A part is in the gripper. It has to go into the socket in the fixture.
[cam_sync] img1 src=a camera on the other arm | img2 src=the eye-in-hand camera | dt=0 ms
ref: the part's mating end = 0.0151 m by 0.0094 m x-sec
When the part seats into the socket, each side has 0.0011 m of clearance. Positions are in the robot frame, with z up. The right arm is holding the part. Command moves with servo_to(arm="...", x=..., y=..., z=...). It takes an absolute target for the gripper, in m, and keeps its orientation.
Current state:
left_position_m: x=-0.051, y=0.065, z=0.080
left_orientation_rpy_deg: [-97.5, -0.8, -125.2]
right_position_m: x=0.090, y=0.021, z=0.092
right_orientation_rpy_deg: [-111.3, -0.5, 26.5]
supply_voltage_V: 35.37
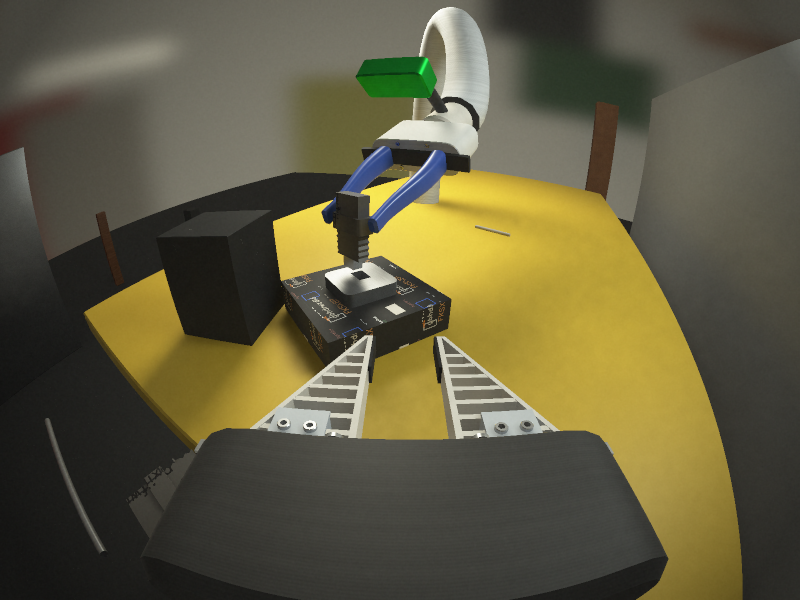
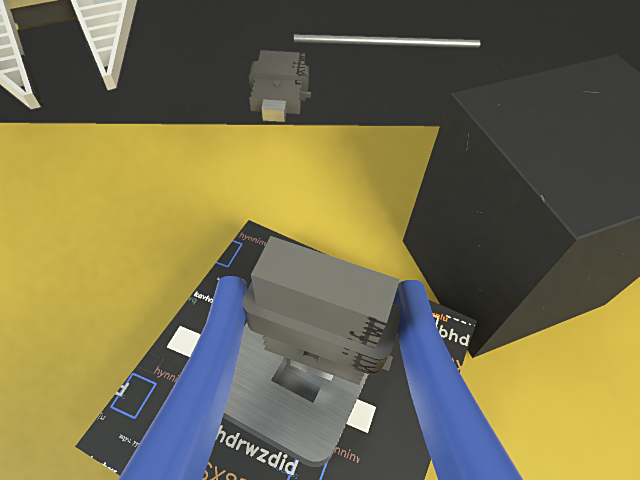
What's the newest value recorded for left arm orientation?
[-97.5, -0.8, -125.2]
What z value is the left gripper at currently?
0.080 m
